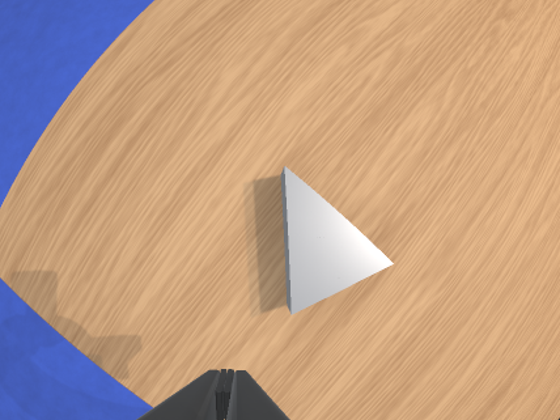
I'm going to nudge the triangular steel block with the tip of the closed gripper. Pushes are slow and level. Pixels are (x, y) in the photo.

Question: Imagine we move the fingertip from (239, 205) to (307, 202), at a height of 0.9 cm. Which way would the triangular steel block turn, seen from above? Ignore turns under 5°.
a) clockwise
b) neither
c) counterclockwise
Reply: a
